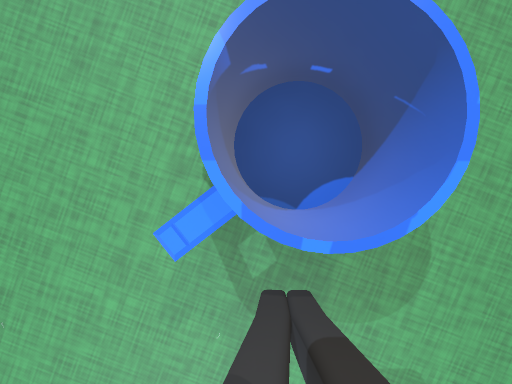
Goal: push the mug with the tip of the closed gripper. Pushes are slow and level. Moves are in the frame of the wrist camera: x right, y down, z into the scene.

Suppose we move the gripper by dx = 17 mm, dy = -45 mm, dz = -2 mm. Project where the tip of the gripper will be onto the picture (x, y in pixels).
(330, 192)

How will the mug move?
It slides, and turns counterclockwise by about 10° (seen from above).
